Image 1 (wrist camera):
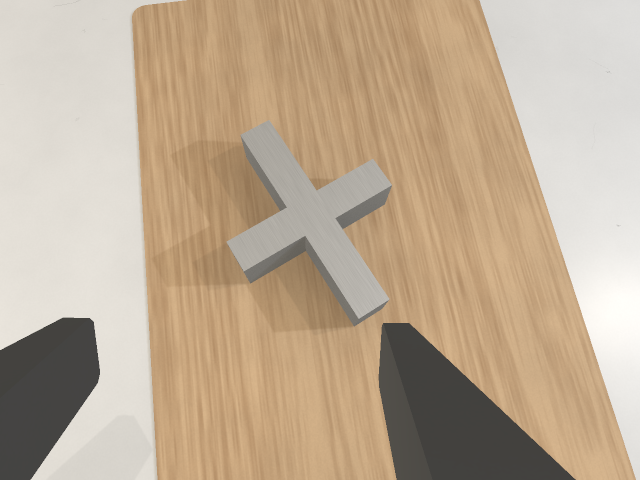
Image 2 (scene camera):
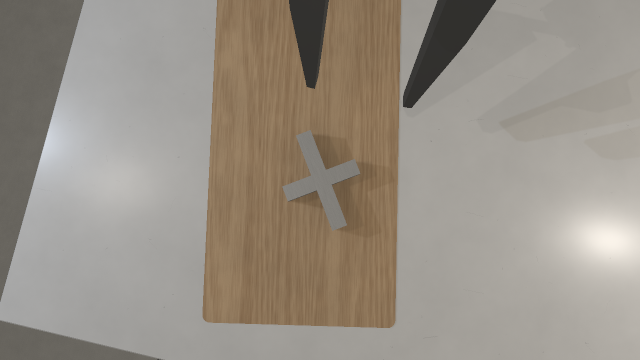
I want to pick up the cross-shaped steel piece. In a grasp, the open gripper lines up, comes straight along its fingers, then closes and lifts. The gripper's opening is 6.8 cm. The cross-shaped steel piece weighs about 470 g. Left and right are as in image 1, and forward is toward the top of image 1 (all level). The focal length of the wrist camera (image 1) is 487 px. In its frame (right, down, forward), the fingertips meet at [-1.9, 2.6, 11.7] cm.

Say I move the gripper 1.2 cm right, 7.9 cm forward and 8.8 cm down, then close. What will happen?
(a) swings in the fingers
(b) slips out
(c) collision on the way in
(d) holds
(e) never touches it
c
